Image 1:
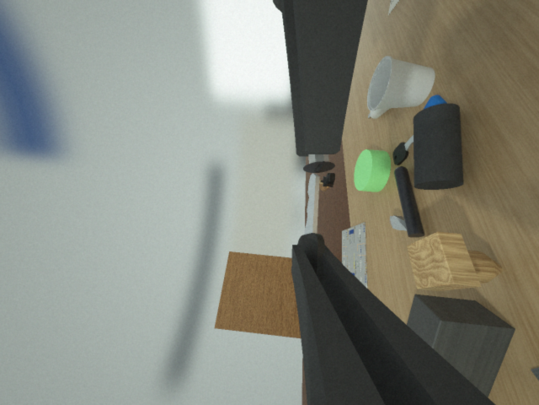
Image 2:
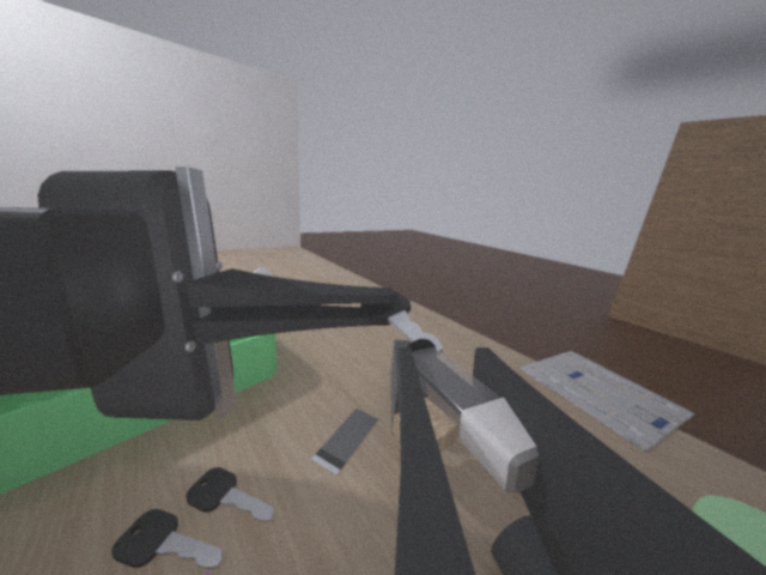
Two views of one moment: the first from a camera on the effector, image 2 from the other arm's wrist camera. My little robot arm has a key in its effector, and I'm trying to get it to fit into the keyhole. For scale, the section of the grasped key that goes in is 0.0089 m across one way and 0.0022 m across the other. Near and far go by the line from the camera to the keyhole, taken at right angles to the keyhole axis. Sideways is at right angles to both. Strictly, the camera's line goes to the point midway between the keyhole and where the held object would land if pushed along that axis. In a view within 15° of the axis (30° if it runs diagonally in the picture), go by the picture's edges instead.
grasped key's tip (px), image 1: [313, 174]
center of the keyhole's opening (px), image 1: [318, 167]
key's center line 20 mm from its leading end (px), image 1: [311, 211]
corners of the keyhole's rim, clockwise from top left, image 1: [318, 163], [324, 163], [318, 170], [313, 171]
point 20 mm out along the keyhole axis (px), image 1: [321, 208]
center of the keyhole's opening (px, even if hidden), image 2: [419, 358]
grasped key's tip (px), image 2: [440, 352]
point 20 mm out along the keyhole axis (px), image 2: [395, 336]
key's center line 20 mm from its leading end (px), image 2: [410, 327]
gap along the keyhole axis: 0.4 mm
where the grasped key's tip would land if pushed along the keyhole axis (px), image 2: [440, 352]
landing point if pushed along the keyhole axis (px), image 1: [313, 173]
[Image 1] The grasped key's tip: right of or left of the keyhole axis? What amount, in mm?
2.7 mm left
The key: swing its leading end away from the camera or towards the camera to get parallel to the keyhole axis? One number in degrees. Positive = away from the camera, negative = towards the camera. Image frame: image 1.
-8
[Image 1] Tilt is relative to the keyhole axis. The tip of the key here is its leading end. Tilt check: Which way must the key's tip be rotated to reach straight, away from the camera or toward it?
The tip must be rotated 8° toward the camera.
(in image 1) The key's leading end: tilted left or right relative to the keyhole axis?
right
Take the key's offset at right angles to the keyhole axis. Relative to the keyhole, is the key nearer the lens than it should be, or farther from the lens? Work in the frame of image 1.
Farther
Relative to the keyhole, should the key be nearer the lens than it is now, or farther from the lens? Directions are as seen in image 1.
Nearer
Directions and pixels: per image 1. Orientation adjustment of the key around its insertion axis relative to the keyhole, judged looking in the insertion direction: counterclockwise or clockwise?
counterclockwise
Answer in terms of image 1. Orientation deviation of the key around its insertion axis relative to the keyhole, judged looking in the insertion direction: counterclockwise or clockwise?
clockwise
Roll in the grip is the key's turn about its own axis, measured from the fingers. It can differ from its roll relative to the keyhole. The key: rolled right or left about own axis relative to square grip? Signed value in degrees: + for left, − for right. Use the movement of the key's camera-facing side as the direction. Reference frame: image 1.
-15
